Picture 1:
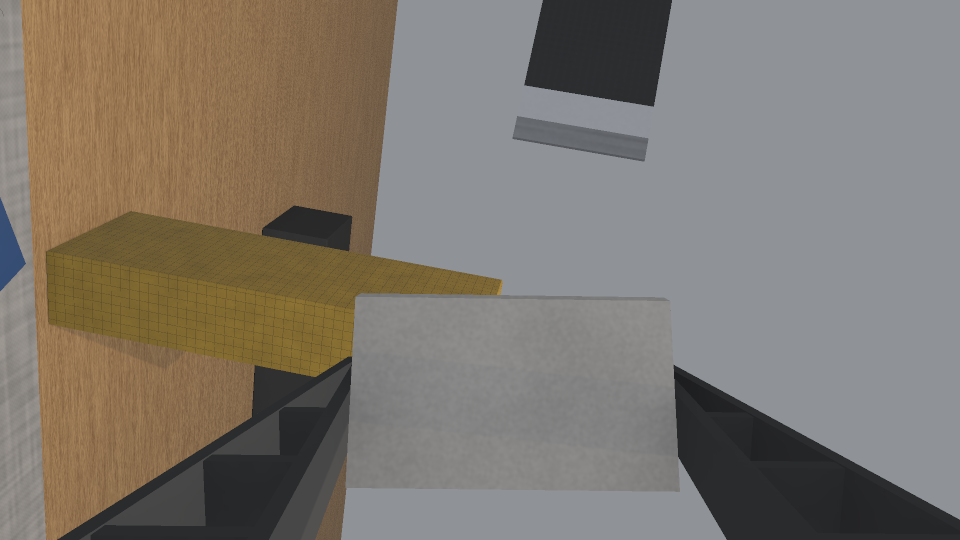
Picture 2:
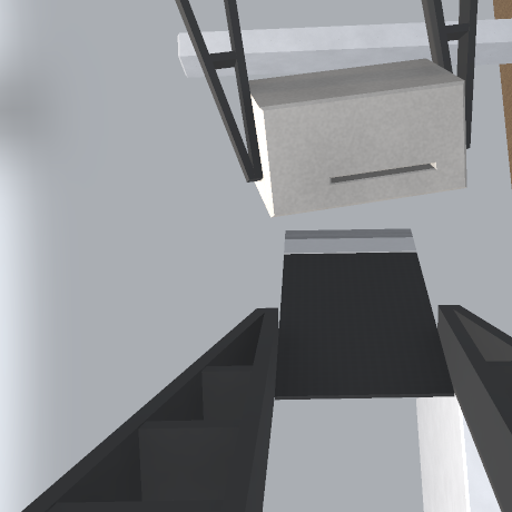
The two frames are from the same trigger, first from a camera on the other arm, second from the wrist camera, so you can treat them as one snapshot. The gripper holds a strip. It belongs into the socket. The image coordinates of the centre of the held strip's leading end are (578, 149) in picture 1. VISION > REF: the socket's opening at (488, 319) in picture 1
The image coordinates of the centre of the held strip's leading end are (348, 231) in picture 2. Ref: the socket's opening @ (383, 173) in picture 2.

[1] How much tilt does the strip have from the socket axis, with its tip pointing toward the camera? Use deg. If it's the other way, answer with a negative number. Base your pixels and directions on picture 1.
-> +1

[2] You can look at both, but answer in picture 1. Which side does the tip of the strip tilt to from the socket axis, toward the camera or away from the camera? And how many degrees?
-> 1 degree toward

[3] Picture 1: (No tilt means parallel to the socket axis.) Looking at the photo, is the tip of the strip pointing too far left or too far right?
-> It's pointing too far left.

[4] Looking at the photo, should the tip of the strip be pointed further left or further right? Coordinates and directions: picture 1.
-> It should be pointed further right.

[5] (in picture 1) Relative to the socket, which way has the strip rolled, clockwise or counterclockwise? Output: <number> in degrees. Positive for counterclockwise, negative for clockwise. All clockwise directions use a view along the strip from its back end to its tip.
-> -4
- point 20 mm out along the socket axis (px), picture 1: (489, 202)
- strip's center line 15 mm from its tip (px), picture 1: (593, 71)
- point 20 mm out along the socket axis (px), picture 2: (411, 204)
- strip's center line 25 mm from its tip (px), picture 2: (354, 293)
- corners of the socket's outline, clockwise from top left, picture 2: (331, 178), (435, 163), (435, 168), (331, 183)
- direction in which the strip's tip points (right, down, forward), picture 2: [-0.01, -0.37, 0.93]
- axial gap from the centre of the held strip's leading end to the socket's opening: 29.6 mm
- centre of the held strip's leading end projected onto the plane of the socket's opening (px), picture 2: (315, 181)
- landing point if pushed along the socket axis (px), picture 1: (581, 320)
